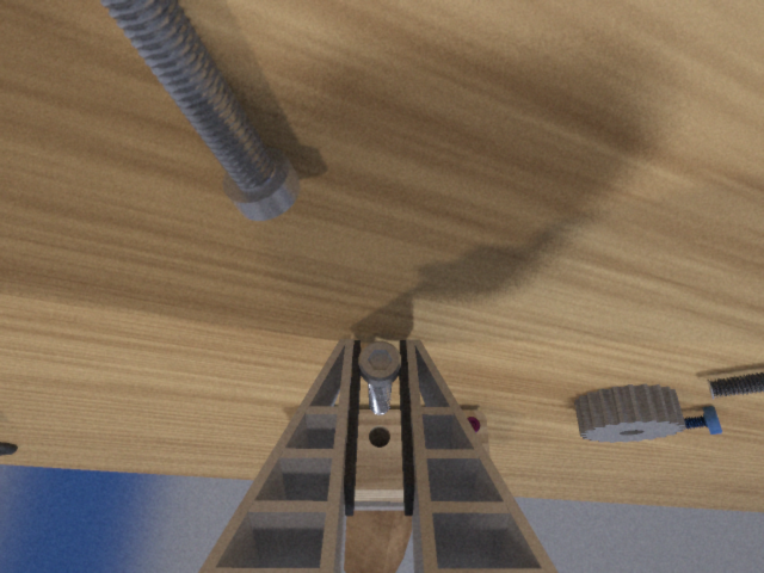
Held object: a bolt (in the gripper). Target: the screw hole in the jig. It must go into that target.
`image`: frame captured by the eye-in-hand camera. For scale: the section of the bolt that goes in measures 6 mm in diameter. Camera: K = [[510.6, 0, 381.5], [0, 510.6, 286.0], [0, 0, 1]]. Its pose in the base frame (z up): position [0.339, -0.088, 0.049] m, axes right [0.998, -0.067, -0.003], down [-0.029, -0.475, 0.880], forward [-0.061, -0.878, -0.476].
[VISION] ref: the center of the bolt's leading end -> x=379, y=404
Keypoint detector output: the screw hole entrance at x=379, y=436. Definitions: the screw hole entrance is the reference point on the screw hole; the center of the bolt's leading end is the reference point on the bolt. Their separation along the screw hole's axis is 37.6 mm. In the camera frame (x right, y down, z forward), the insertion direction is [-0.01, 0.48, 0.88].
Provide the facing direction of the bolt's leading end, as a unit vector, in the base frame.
[-0.07, -1.00, 0.00]
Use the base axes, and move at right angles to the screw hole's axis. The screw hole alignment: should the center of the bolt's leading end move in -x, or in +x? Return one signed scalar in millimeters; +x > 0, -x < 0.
0
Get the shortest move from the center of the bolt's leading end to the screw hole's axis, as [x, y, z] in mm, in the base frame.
[0.0, 0.0, 0.7]
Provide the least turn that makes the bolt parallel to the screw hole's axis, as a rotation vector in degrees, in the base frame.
[0, 0, 0]
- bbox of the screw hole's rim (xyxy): [368, 425, 390, 447]
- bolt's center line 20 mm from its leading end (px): x=379, y=381
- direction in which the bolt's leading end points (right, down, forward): [-0.01, 0.48, 0.88]
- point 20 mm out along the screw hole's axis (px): x=379, y=422
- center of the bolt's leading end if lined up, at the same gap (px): x=379, y=406
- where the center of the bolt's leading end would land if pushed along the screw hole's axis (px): x=379, y=434
